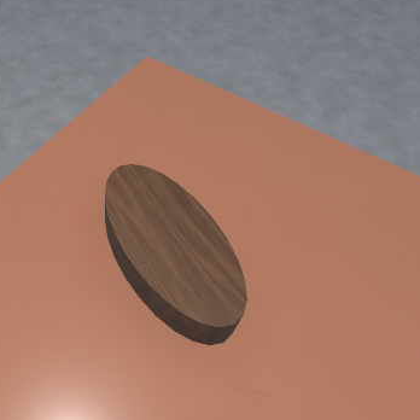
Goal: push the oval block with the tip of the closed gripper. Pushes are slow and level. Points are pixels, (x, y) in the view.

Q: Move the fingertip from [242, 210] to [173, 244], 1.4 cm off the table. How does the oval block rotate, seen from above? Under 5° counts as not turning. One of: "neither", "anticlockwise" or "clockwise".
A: neither
